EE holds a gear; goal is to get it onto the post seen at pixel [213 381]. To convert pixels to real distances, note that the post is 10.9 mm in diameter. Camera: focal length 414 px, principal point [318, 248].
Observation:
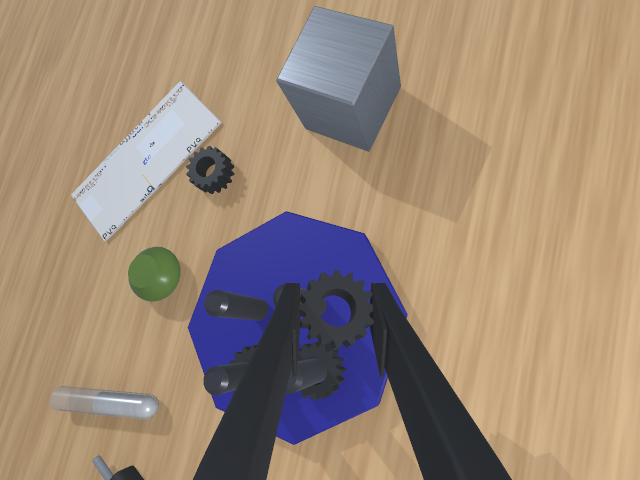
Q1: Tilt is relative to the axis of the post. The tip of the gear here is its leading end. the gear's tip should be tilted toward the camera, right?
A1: yes
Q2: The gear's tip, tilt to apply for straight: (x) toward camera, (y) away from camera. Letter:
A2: x
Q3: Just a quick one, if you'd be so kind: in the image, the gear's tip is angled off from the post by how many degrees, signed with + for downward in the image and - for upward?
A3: +4°
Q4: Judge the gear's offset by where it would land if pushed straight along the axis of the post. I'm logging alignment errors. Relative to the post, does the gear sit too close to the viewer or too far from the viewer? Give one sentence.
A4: It sits too close to the viewer.
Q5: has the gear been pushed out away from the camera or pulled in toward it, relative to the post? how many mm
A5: pulled in toward the camera, 51.3 mm
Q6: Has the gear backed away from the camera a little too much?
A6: No
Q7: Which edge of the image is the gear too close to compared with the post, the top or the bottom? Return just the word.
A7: top
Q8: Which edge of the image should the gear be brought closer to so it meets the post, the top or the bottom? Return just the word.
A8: bottom
